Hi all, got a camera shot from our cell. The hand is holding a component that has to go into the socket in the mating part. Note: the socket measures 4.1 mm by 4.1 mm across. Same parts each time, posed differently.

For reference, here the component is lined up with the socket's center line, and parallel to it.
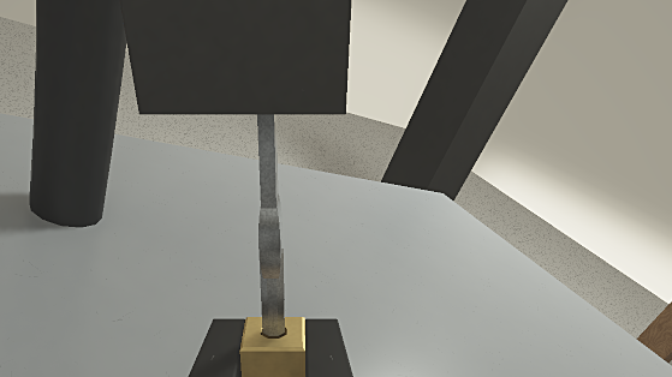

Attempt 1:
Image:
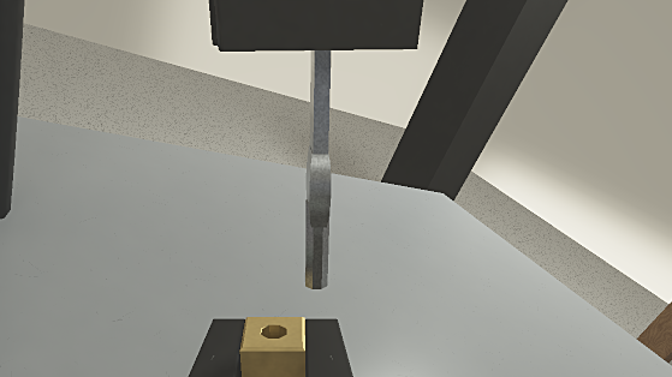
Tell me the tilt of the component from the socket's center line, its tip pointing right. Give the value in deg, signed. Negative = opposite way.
0
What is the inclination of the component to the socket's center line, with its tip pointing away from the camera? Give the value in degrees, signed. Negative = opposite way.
-1
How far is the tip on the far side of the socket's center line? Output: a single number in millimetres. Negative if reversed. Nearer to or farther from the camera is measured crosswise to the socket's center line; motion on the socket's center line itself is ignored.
4.6

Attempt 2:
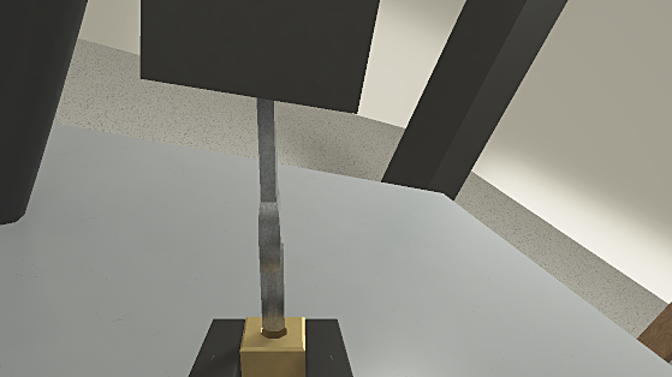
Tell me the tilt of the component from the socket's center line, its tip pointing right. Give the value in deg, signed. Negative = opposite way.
0
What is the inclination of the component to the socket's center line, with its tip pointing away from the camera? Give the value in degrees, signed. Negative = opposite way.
0
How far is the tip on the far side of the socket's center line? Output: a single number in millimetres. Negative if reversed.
0.2

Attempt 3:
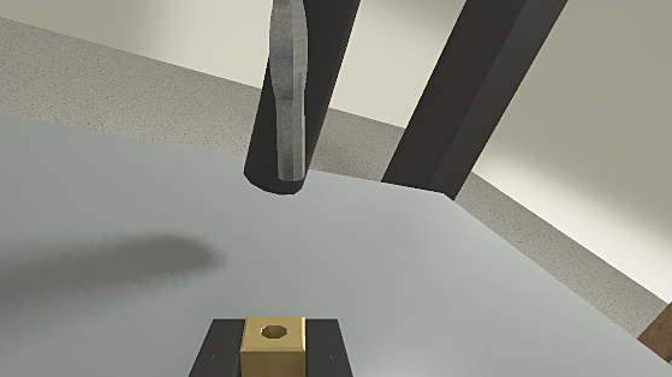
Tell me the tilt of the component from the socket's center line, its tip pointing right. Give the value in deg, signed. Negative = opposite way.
0
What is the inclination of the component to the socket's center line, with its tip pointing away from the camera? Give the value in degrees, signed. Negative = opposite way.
1
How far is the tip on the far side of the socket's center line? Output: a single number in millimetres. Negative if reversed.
4.3

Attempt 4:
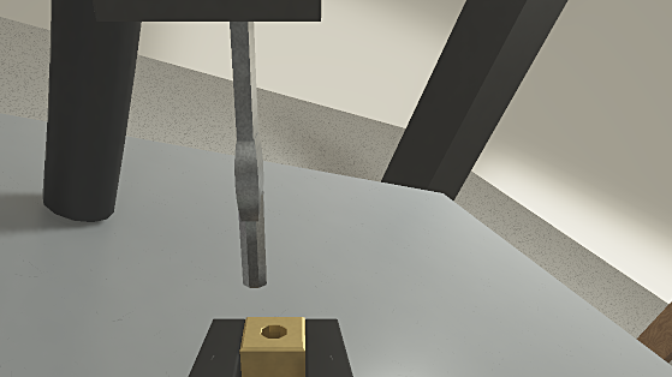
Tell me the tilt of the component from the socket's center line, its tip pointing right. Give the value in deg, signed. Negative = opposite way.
0
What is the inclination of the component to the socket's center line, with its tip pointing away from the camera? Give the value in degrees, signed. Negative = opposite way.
0
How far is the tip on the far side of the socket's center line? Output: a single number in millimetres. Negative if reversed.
0.0
